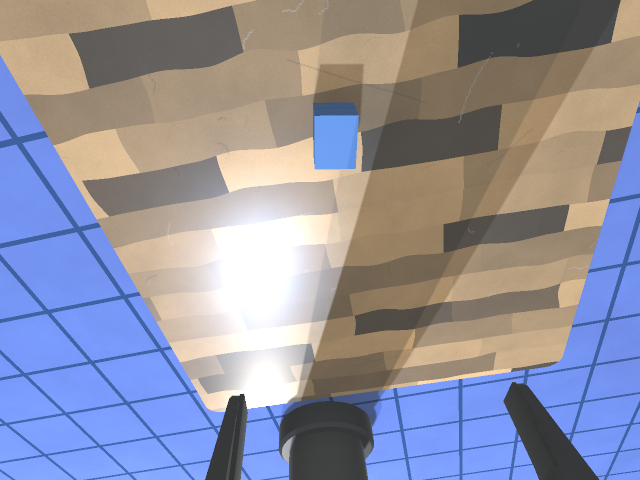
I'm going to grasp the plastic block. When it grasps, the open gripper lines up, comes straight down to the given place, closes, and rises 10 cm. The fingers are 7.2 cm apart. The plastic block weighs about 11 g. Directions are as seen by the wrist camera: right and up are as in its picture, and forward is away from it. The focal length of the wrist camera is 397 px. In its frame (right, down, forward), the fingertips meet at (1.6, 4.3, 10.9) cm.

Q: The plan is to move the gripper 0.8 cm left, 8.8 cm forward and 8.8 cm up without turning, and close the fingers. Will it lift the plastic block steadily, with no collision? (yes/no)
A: no

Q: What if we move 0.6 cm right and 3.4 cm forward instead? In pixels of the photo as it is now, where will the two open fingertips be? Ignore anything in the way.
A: (279, 363) and (478, 355)

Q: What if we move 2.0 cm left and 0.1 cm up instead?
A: (171, 399) and (433, 388)

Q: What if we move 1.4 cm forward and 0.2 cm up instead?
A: (254, 376) and (485, 367)

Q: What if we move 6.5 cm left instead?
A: (4, 402) and (271, 391)
